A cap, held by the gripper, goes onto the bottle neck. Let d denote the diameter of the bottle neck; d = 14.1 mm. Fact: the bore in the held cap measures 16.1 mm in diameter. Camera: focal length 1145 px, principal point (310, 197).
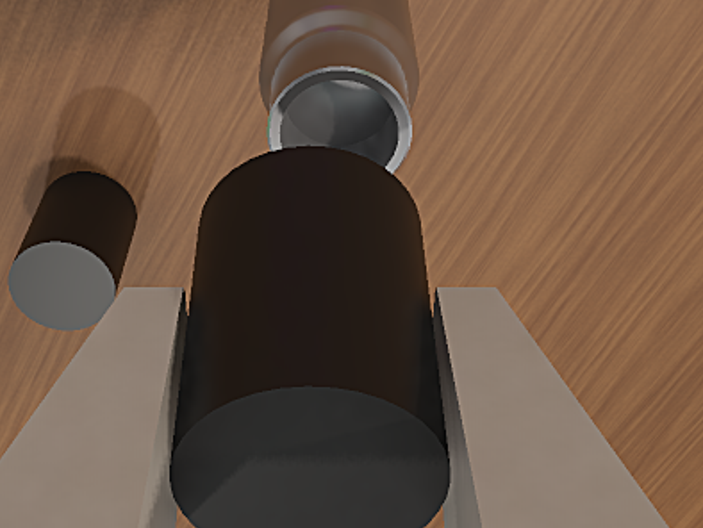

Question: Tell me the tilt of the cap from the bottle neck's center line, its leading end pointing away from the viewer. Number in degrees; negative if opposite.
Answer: -8.5
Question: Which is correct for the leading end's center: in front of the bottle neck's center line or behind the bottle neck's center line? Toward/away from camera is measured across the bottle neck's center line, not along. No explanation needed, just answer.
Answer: behind
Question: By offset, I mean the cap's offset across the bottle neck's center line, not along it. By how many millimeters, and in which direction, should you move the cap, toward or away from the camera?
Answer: 2.0 mm toward the camera
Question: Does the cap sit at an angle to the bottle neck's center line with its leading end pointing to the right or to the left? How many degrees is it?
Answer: 1.2° left
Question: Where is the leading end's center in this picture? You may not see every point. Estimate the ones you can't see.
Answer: (309, 234)
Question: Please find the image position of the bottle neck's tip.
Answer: (339, 134)
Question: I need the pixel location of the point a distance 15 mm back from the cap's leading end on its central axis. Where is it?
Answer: (310, 360)
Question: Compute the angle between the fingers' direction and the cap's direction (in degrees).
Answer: 0.0
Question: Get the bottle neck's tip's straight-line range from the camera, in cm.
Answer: 11.1 cm
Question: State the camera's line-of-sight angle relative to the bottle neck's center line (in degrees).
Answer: 26.6
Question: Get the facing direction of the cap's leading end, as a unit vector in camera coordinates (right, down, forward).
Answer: [0.00, -0.62, 0.79]
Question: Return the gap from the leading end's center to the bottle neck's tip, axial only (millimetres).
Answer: 15.2
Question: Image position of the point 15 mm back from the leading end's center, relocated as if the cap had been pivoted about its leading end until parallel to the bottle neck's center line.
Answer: (306, 338)
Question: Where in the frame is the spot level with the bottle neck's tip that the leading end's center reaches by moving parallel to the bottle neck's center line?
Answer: (313, 153)
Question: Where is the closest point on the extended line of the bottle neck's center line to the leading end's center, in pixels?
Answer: (339, 214)
